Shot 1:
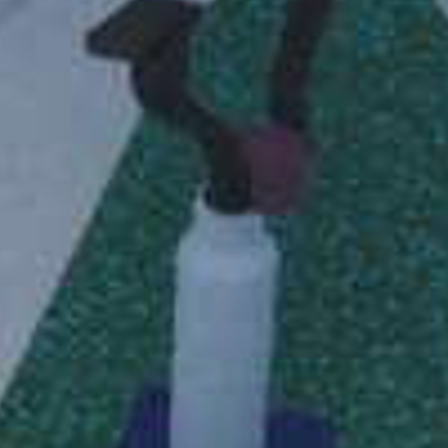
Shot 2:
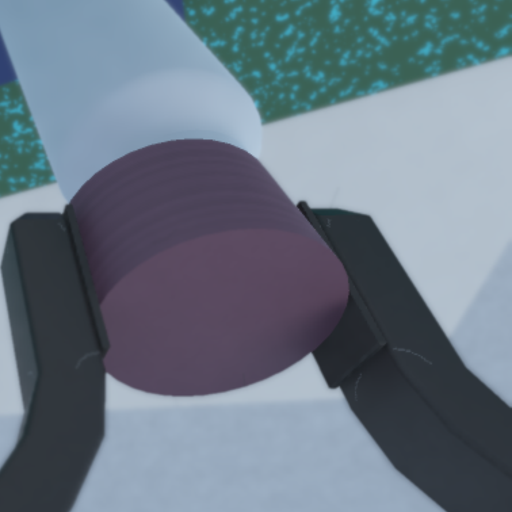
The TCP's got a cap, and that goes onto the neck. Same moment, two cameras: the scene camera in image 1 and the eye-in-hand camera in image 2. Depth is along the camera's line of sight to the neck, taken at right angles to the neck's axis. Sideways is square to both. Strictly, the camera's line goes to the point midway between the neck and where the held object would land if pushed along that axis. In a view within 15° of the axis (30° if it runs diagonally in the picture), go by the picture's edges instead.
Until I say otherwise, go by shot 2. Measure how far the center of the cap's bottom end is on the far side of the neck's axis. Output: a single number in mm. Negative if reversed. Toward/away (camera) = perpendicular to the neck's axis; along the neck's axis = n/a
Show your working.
Shot 2: leading end at x=163, y=224, neck at x=216, y=256
Shot 1: leading end at x=261, y=189, neck at x=230, y=195
Let g be the gap along the axis, d the offset away from shot 2's camera, and s the offset to the right in shot 2
s ≈ -3.1 mm
In shot 2 it looks -5.2 mm out along the axis: 0.76 g + 0.65 d + 0.01 s = -5.2
In shot 1 it looks 8.0 mm across the axis (right is positive): -1.0 d + 0.04 s = 8.0
Solving: g = 0.1 mm, d = -8.1 mm
Answer: -8.1
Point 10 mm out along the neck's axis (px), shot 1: x=232, y=165
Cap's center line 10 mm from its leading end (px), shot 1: x=263, y=158
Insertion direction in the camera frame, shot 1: [0.02, 0.76, 0.65]
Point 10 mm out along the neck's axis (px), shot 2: x=256, y=324
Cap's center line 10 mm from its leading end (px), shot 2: x=200, y=291
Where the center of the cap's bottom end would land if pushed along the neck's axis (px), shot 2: x=163, y=223
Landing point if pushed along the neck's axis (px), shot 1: x=261, y=189

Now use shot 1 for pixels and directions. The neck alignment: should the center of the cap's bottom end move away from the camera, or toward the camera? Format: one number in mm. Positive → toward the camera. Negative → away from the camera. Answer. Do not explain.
3.5

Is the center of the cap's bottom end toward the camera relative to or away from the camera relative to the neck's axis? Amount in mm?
Away, 3.5 mm

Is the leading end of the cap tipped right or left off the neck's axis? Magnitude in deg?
0°
